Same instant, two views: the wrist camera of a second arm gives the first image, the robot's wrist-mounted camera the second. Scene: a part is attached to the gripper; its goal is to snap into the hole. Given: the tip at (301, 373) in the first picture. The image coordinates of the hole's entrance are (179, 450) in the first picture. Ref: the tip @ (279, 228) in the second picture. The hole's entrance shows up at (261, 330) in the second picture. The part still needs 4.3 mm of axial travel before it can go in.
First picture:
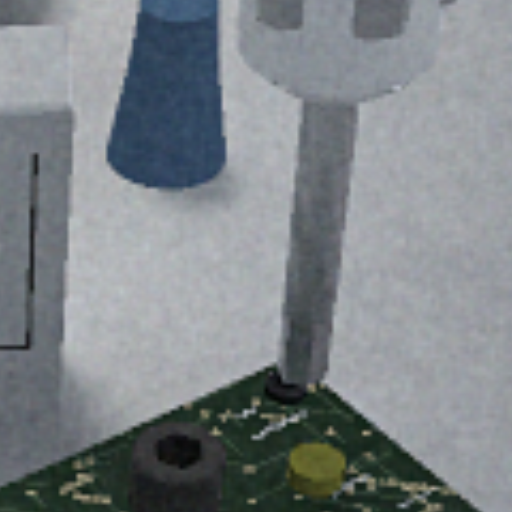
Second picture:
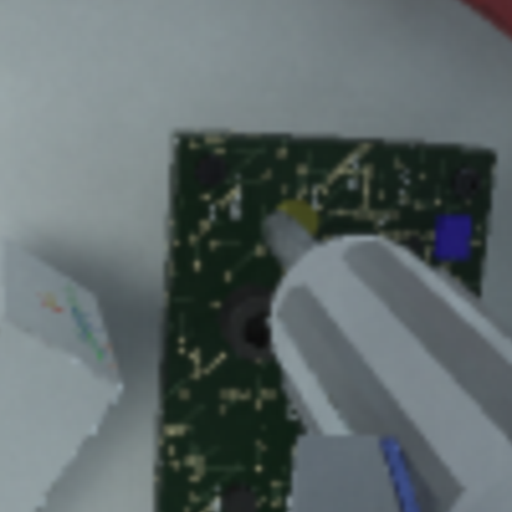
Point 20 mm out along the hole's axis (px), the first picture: (193, 320)
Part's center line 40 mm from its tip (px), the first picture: (331, 91)
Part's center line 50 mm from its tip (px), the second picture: (363, 329)
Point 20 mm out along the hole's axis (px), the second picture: (289, 368)
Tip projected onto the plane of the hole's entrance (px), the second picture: (273, 223)
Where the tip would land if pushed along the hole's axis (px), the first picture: (297, 400)

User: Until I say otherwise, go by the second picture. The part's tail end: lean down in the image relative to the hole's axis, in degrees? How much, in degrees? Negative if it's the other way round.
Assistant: +2

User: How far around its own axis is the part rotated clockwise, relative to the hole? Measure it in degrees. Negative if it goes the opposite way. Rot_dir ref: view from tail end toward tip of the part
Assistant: -2

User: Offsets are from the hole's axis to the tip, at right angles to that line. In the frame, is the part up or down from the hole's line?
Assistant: It's up from the line in the frame.

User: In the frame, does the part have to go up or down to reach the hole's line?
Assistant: It has to go down in the frame.

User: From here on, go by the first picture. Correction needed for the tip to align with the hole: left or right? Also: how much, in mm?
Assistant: Left, 13 mm

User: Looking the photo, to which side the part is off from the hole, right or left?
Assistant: Right

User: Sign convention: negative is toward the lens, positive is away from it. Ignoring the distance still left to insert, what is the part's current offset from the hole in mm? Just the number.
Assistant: 12

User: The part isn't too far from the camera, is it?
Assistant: Yes, it is.

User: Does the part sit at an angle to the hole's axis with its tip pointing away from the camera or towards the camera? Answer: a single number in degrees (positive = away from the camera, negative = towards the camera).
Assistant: +1

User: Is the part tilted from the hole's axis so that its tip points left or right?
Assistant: Right

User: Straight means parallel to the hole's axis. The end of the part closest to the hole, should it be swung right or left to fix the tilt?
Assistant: It should be swung left.
